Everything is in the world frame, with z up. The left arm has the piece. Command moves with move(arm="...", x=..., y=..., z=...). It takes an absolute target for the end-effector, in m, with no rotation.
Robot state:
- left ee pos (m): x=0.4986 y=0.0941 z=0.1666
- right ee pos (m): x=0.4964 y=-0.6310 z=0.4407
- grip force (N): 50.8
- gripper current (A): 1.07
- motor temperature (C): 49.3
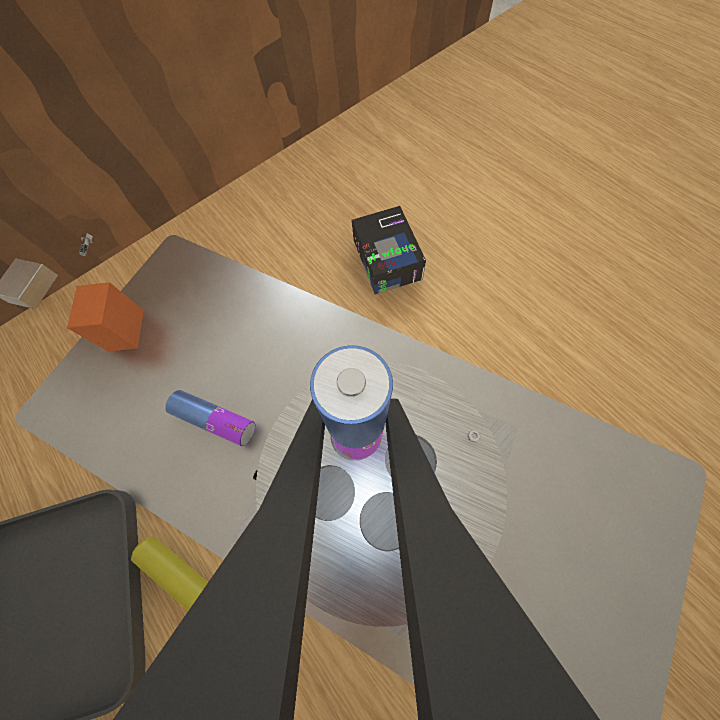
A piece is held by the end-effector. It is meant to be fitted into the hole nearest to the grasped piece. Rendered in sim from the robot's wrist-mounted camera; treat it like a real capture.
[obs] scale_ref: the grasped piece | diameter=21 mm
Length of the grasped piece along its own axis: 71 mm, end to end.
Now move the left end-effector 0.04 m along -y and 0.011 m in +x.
move(arm="left", x=0.5096, y=0.0541, z=0.1666)
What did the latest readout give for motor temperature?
49.3 C
